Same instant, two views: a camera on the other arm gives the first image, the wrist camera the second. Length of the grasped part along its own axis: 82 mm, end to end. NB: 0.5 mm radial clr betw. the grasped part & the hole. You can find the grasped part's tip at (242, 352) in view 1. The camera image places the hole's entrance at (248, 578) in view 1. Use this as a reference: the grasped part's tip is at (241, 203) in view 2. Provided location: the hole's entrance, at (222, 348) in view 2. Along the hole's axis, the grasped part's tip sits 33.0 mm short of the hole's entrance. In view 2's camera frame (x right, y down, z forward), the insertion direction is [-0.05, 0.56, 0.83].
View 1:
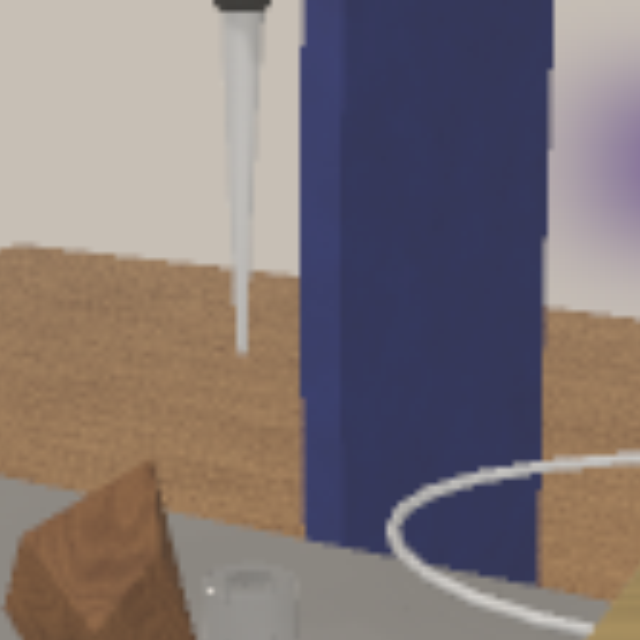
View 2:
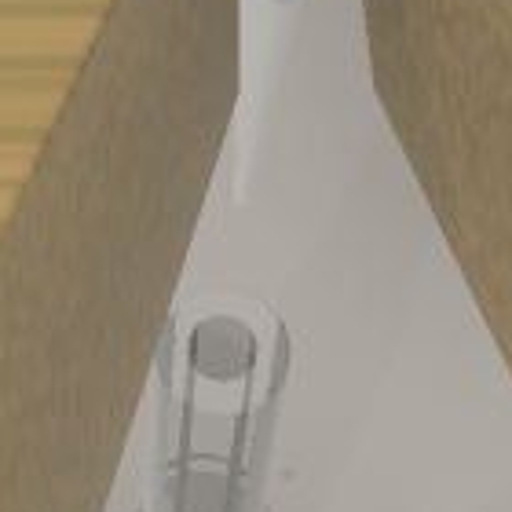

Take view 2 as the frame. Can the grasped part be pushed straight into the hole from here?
Yes. It's lined up and straight, so guide it straight in.
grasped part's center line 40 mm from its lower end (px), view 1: (241, 61)
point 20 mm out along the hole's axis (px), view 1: (243, 443)
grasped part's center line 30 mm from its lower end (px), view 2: (262, 37)
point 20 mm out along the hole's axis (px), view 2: (232, 265)
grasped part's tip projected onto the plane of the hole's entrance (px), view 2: (224, 346)
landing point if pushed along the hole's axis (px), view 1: (249, 577)
